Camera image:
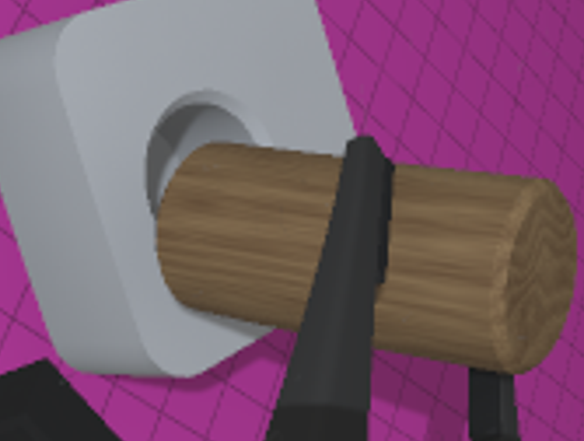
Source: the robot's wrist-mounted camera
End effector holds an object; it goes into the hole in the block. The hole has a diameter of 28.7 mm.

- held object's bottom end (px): (205, 224)
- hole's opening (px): (216, 181)
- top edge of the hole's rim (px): (206, 101)
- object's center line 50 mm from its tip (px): (476, 269)
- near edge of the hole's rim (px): (154, 187)
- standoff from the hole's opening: 7.7 mm
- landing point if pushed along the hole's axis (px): (175, 228)
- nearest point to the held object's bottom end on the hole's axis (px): (246, 176)

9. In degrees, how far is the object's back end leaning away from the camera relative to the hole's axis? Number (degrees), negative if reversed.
9

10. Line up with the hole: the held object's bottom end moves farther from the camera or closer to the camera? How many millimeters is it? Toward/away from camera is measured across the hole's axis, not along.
farther, 10.9 mm

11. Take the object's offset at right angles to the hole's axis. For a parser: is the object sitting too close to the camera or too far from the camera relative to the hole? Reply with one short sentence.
It is too close to the camera.

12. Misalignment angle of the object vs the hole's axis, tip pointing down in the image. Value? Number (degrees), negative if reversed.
-13

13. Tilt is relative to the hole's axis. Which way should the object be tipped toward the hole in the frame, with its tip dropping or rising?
dropping
